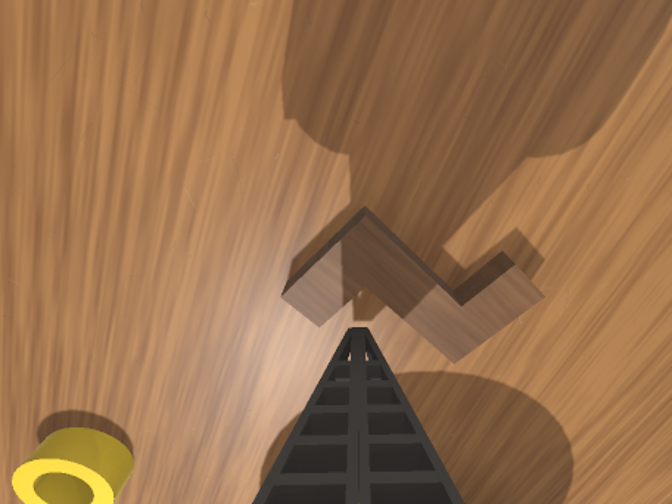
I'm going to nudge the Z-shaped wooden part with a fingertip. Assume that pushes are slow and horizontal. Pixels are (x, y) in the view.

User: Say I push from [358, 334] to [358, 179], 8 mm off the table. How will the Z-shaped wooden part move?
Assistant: It slides, and turns clockwise by about 45° (seen from above).
